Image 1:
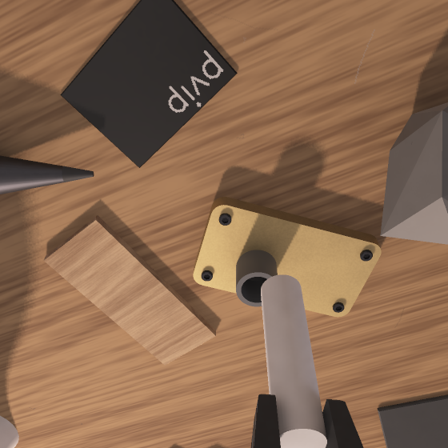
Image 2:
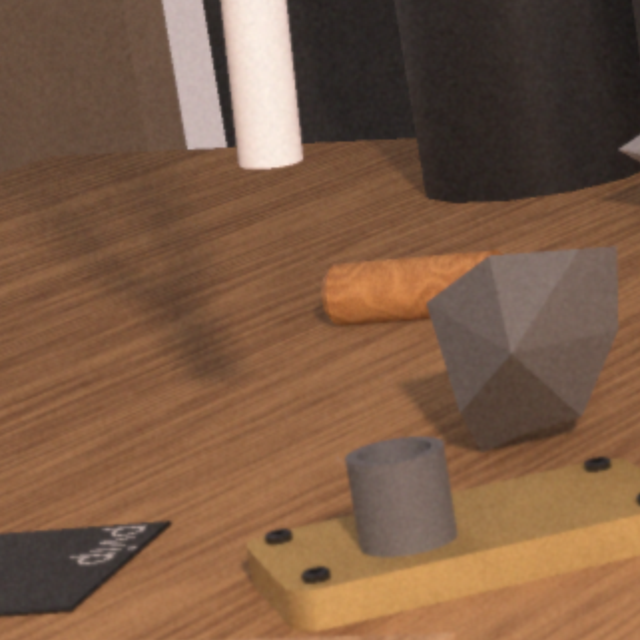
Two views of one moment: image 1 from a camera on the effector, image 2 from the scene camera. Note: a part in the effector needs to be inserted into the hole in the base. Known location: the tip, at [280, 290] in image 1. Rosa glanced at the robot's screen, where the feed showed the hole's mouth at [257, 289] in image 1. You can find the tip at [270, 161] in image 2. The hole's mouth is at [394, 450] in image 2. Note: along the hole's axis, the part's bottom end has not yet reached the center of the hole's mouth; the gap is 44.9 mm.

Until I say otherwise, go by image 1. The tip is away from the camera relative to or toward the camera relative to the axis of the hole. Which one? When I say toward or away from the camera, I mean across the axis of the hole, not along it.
Toward

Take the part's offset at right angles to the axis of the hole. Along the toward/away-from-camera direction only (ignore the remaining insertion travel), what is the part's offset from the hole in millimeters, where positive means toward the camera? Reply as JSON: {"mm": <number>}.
{"mm": 32.8}
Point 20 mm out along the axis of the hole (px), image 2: [374, 330]
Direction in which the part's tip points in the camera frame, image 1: [0.01, -0.68, 0.74]
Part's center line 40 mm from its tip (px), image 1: [296, 412]
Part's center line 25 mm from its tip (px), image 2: [254, 15]
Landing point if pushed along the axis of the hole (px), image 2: [313, 419]

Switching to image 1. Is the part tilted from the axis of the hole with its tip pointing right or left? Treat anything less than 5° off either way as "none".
none
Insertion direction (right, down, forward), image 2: [0.15, 0.98, 0.15]

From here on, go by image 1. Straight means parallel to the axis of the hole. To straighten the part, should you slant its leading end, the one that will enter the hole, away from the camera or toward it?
away

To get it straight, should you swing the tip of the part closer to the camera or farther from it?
farther
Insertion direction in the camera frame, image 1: [0.04, -0.62, 0.78]
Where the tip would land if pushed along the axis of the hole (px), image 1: [272, 209]
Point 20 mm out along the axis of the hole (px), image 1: [259, 324]

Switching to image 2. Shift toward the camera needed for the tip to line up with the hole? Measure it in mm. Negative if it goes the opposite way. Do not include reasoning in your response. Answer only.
31.2

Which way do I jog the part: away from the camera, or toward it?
toward
